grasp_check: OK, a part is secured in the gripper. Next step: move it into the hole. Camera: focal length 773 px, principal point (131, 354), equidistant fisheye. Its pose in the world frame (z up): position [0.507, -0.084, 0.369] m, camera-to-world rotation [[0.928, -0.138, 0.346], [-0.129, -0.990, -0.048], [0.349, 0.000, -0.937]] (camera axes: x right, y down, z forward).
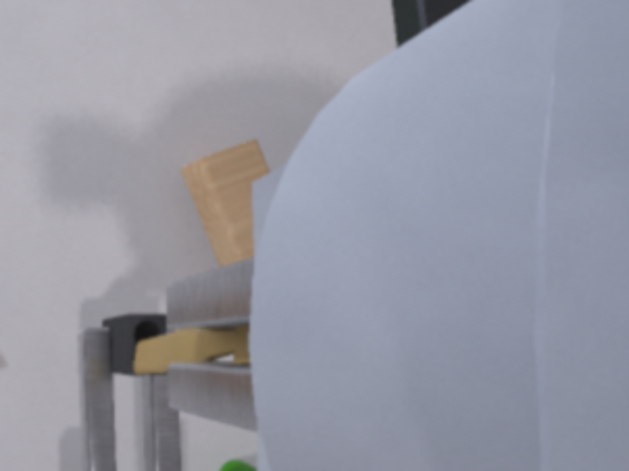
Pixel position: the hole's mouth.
(147, 344)
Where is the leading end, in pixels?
(138, 358)
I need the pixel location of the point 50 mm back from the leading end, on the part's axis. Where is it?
(175, 351)
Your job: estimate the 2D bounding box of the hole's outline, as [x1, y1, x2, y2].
[133, 320, 160, 368]
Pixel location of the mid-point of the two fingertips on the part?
(202, 345)
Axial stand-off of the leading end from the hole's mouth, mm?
Can't tell exactly when looking along the axis: roughly 0 to 16 mm. A side view would settle it.
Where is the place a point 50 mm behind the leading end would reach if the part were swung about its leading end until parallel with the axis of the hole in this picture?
(178, 359)
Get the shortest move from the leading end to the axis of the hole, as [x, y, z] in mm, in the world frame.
[5.9, 4.0, 0.8]
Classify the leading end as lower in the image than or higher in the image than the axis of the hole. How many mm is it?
Lower, 4.8 mm
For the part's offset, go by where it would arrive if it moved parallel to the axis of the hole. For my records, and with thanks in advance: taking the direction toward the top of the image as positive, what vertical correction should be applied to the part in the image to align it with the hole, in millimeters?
+4.8 mm
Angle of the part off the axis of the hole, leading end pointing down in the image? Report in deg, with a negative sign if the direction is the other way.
3
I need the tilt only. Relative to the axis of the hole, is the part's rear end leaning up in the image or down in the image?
Up
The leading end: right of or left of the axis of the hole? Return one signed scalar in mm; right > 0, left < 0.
-5.4
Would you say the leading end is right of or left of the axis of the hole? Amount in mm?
Left, 5.4 mm
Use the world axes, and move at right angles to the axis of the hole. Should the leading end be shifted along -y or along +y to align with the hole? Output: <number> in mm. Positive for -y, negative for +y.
-4.0
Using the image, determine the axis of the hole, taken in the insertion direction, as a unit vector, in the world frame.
[0.14, -0.01, -0.99]
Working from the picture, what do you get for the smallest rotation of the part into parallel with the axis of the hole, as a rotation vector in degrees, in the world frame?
[3, 0, 0]
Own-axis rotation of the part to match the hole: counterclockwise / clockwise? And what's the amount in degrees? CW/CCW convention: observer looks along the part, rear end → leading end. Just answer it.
Counterclockwise, 9°
